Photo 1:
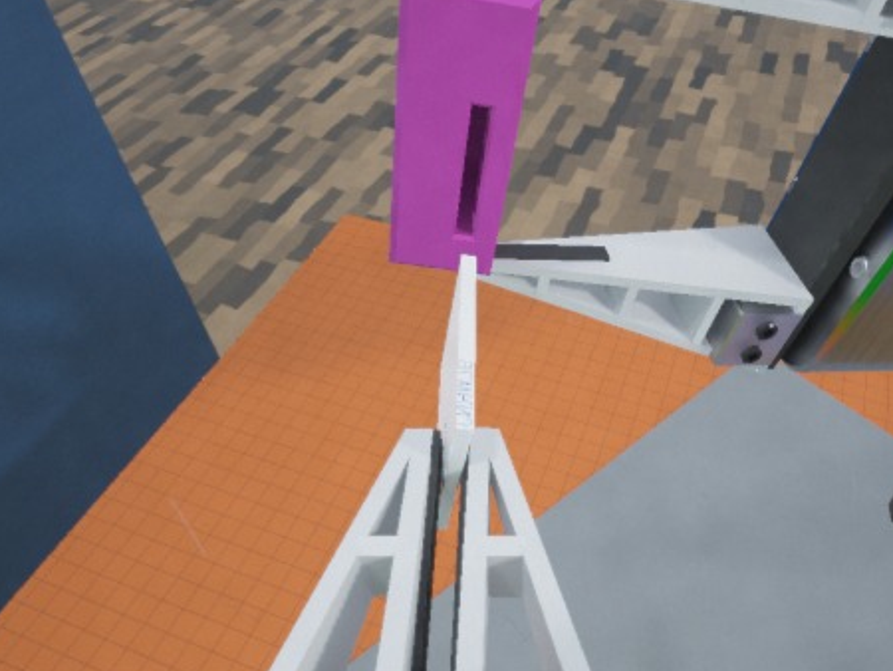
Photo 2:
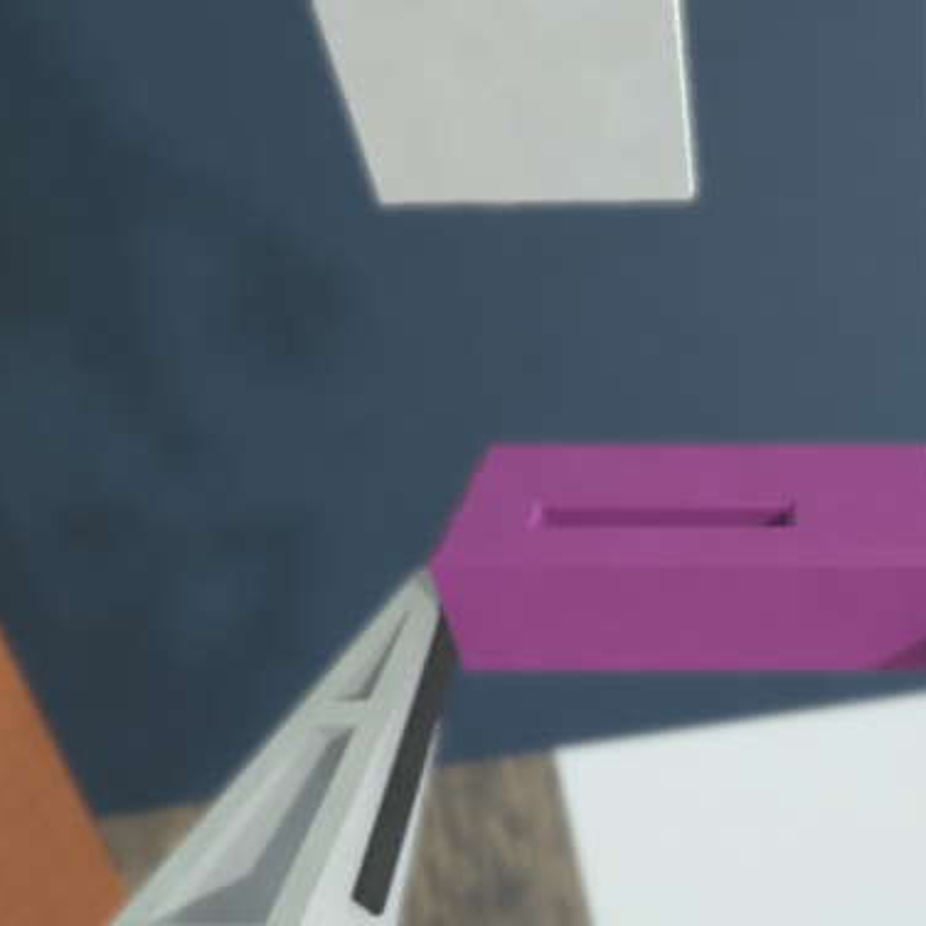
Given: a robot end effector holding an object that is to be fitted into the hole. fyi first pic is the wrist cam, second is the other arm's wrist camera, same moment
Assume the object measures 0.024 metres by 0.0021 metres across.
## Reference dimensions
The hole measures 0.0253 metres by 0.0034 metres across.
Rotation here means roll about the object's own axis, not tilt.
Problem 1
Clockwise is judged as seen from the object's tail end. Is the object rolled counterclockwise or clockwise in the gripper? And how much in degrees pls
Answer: Clockwise, 12°

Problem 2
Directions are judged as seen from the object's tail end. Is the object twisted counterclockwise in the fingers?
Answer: No

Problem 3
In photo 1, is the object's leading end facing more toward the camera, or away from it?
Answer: Away

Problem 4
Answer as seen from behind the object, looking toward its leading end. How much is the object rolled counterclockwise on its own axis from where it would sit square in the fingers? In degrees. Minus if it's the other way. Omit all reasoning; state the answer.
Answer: -12
